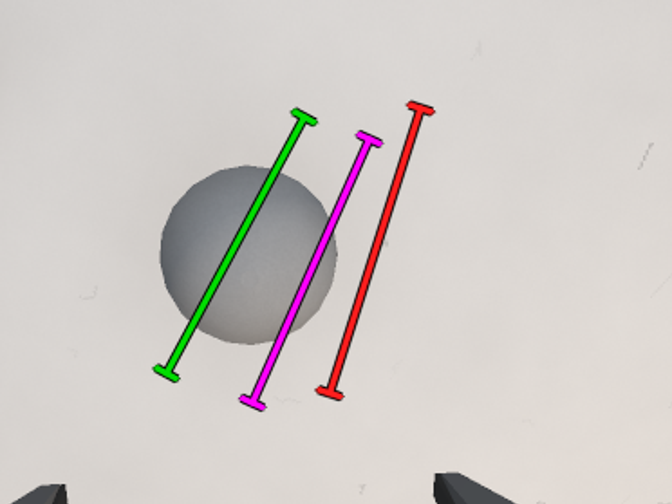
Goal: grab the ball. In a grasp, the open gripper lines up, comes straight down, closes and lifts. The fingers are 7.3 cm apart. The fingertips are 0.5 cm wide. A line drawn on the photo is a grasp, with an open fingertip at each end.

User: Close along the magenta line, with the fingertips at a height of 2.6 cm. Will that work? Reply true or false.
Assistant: false
